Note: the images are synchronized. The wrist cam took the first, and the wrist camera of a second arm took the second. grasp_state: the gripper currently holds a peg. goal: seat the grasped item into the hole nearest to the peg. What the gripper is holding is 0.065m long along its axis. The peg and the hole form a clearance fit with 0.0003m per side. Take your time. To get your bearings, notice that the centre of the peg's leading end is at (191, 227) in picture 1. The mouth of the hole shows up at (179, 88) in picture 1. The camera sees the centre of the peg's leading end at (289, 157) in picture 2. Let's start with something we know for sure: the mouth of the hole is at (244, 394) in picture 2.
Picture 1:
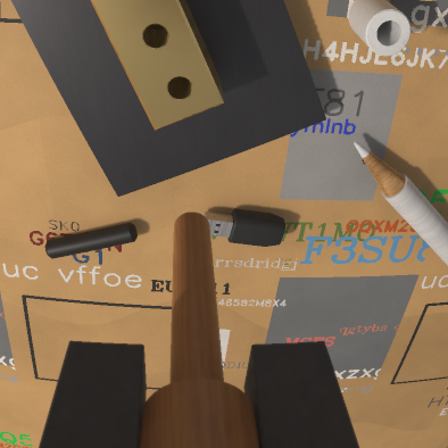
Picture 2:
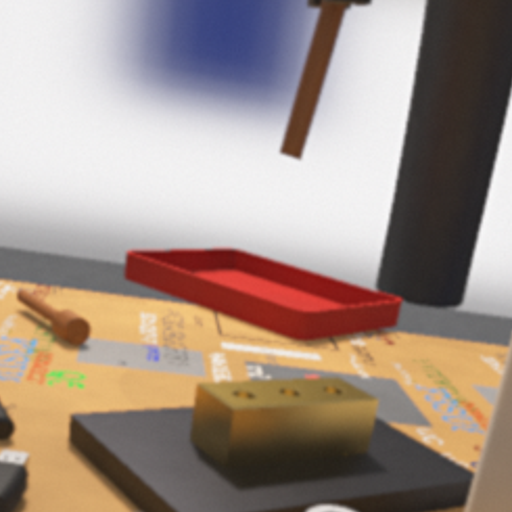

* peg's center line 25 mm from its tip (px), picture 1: (194, 300)
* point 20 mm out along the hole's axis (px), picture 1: (179, 115)
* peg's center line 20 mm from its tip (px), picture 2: (310, 87)
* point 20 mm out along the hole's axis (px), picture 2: (253, 336)
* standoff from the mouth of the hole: 76.8 mm
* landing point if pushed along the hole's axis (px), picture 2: (252, 397)
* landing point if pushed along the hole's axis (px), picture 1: (188, 81)
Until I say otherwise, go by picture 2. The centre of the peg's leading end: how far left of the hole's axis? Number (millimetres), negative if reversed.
-3.0
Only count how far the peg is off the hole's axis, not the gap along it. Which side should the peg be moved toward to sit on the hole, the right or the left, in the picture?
left
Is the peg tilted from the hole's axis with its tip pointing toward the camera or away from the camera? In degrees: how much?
1.7° toward
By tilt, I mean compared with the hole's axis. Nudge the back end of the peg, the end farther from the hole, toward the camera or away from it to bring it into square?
Toward the camera
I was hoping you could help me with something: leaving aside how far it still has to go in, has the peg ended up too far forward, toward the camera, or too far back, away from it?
forward
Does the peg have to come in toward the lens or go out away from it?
out
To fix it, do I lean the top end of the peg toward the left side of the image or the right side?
Left side
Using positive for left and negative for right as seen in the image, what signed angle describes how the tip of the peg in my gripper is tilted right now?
8.1°
